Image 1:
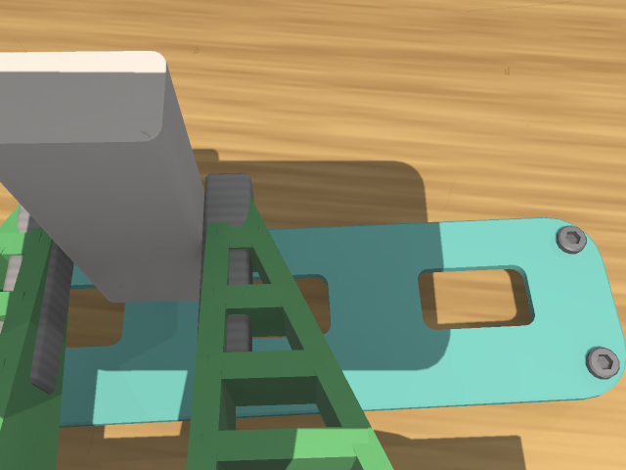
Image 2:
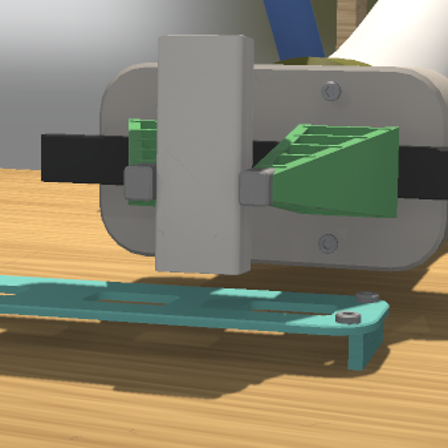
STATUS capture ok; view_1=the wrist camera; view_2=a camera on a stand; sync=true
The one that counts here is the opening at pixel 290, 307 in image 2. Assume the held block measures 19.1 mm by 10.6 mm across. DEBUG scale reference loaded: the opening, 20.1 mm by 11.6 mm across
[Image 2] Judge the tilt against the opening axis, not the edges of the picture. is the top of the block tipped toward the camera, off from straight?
no
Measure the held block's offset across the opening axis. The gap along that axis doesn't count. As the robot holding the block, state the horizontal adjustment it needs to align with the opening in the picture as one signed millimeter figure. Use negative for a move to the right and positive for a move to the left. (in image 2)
-19.0 mm
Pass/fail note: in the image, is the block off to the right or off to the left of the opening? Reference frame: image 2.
Off to the left
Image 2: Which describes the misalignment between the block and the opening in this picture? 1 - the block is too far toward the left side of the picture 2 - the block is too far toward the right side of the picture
1
